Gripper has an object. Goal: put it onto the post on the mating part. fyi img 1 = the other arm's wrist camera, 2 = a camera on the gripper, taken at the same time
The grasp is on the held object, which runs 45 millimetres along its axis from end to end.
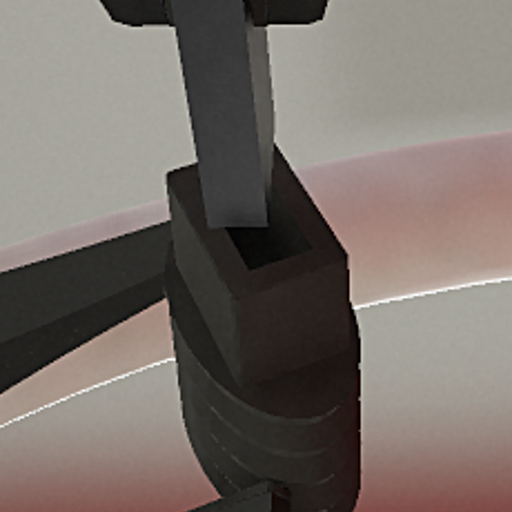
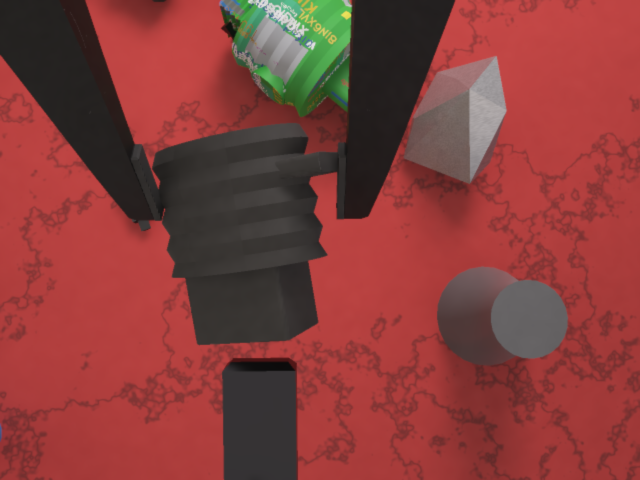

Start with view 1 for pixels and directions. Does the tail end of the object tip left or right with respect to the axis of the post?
Left
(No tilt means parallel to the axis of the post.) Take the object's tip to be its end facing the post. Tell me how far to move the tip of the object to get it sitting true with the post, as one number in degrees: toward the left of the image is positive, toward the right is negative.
2°
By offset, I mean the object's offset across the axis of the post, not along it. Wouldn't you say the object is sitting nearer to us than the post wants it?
Yes
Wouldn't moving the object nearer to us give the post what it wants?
No
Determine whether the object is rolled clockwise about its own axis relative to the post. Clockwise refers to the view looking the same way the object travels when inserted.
Yes
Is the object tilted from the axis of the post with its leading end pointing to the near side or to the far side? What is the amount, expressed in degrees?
9 degrees to the far side
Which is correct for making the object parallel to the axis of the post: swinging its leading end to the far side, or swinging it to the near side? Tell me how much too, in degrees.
9 degrees to the near side
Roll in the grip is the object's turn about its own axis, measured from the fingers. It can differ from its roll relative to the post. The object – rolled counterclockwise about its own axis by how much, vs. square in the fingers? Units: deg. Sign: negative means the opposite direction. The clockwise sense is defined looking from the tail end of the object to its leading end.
-26
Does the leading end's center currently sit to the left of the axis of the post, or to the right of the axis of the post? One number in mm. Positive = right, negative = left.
+1
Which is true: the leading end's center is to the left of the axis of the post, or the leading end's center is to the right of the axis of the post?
Right
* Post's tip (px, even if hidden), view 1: [244, 181]
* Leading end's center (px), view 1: [253, 213]
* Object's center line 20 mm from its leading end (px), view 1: [261, 321]
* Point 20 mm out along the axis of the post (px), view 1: [256, 275]
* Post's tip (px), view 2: [260, 359]
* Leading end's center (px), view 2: [258, 334]
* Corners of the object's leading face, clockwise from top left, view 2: [194, 345], [233, 328], [320, 322], [288, 341]
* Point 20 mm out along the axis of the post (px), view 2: [259, 273]
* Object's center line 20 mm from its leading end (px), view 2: [243, 249]
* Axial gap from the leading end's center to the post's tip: 6 mm
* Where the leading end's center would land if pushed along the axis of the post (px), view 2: [258, 358]
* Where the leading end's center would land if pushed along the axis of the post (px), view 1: [250, 184]
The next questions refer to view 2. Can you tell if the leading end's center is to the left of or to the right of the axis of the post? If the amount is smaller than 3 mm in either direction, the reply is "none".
none
